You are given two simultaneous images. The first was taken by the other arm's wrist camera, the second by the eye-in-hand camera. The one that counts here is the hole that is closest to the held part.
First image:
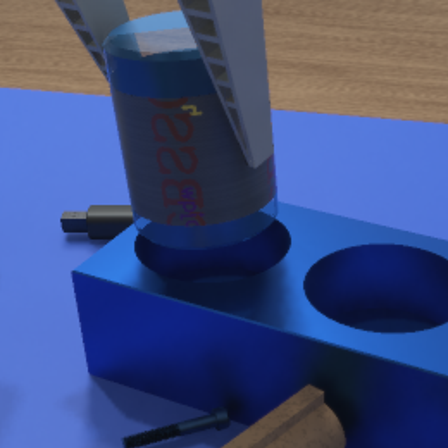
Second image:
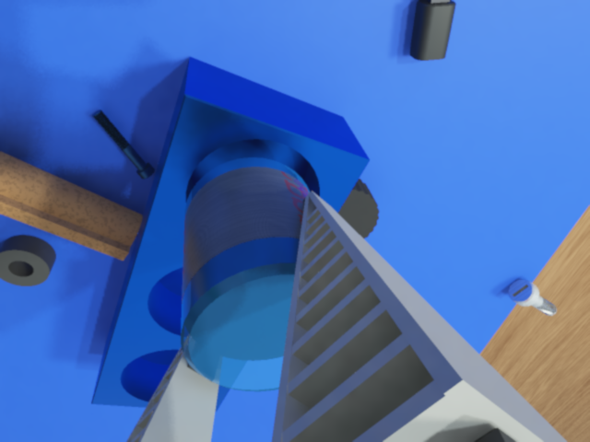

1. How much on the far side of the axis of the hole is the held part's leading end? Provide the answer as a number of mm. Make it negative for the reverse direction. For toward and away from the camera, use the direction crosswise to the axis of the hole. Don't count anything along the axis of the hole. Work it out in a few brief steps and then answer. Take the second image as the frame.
The second image: leading end at (250, 213), hole at (254, 200)
The first image: leading end at (207, 218), hole at (212, 241)
Let g be the gap along the axis, d the offset away from the second image's camera, and s the offset to the right in the second image
s ≈ -2.6 mm
In the second image it looks 4.8 mm out along the axis: 0.57 g + 0.82 d + 0.01 s = 4.8
In the first image it looks 7.8 mm out along the axis: 0.87 g - 0.04 d + 0.49 s = 7.8
Solving: g = 10.4 mm, d = -1.3 mm
=> -1.3
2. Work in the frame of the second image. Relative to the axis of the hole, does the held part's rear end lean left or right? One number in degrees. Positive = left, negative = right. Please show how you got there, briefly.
Leading end at (250, 213)
50 mm back along its center line: (268, 303)
If it were straight, that would be at (262, 311)
The difference has a component of 7.3 px right
At about 3.36 px/mm, that's 7.3 / 3.36 = 2.2 mm
Its rear end leans asin(2.2 / 50) = 3° that way, so its leading end points left
=> -3
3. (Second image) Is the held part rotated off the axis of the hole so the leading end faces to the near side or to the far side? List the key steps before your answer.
If it were straight, the held part would be seen about 37° from end-on
It's seen about 33° from end-on
Its rear end leans 37 - 33 = 4° to the near side, so its leading end points to the far side
=> far side
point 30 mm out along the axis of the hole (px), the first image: (207, 162)
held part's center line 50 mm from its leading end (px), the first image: (188, 74)
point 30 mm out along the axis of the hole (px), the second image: (261, 247)
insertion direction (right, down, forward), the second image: [-0.16, -0.61, 0.78]
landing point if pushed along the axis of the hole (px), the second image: (248, 198)
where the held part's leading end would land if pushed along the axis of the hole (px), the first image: (209, 244)
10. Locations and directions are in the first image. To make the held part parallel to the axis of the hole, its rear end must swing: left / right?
right
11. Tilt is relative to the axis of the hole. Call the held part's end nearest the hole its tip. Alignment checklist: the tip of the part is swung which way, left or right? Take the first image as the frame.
right
